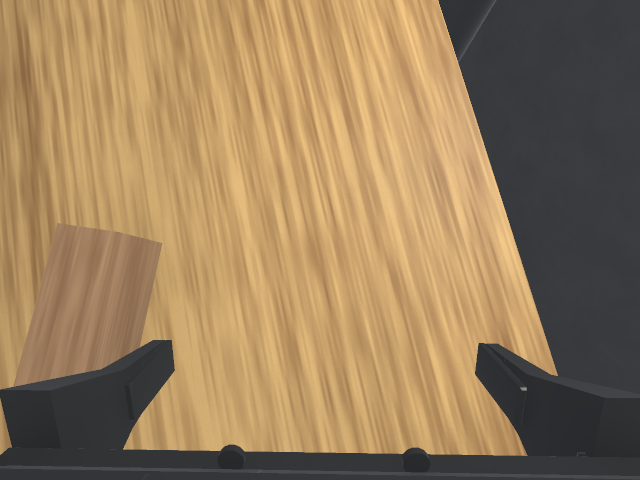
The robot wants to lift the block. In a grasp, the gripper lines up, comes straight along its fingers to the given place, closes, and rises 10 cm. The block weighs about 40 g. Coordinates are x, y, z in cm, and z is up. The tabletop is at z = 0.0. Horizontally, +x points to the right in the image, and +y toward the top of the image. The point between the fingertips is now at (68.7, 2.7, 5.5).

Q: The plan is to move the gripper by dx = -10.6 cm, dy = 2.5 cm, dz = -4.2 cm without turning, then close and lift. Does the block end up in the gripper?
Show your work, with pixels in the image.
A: Open fingertips: (6, 282) and (214, 284)
Their height above the table: 1.2 cm
Way in: clear.
The fingers overlap it by 2.8 cm from their tips.
Width at the pads: 2.9 cm
Once gripped, the pads press on it head-on.
Weight: about 40 g
Center of mass: (99, 304)
The pads can hold that.
Answer: Yes

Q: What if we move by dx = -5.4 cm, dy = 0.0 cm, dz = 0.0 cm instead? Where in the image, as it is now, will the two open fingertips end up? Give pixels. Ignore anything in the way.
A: (19, 354) and (317, 357)

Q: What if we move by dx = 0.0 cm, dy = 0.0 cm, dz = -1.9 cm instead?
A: (196, 344) and (453, 347)

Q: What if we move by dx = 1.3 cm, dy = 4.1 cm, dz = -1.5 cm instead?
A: (229, 244) and (483, 245)
